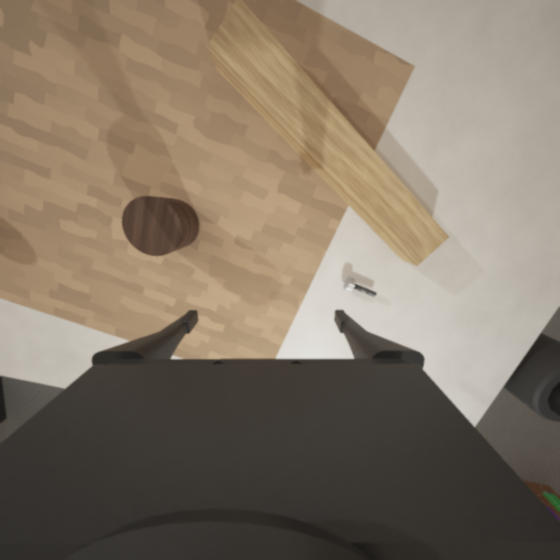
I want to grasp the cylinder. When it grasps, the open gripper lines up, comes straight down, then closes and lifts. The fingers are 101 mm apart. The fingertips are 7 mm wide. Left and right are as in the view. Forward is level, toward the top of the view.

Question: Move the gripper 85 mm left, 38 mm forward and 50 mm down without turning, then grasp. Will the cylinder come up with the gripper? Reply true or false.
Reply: false

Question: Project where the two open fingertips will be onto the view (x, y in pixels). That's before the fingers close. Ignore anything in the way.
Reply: (118, 253) and (230, 252)

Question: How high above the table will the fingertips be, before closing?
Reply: 26 mm

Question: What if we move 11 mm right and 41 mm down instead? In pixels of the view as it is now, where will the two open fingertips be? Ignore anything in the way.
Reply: (225, 295) and (335, 295)

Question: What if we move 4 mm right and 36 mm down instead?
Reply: (216, 297) and (329, 297)
